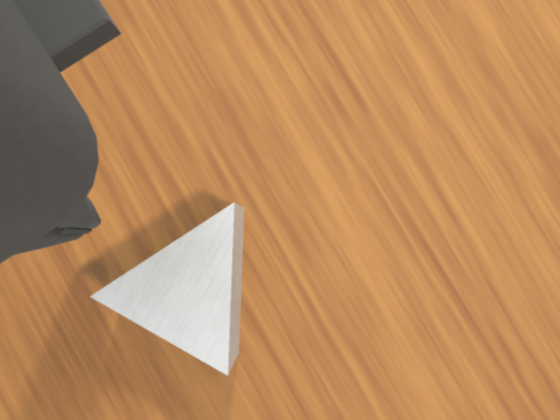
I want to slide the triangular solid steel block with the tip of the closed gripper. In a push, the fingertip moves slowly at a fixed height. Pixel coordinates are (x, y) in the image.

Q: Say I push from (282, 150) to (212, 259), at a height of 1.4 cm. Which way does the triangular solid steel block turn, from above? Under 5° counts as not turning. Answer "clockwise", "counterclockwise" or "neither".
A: neither
